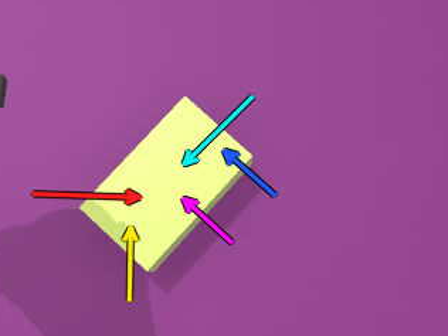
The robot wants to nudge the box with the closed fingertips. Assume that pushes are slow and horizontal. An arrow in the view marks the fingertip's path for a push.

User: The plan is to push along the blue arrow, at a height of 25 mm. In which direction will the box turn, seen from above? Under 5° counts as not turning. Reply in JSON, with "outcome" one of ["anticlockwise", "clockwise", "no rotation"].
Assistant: {"outcome": "anticlockwise"}
